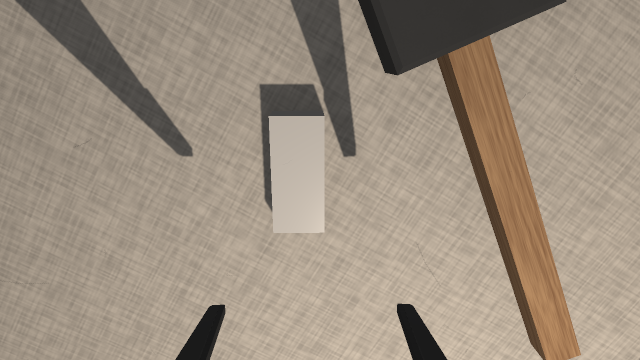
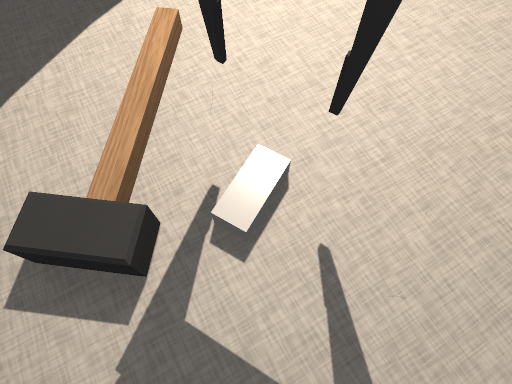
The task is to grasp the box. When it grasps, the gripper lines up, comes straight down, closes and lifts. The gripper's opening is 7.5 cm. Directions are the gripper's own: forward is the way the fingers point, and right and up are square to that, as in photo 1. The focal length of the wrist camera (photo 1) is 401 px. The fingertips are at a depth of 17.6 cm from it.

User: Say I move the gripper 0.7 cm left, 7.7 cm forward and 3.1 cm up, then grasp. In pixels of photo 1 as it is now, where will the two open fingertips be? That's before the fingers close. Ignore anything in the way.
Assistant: [236, 187] and [361, 187]

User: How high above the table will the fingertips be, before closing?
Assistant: 0.6 cm

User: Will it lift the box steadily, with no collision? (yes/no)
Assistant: yes
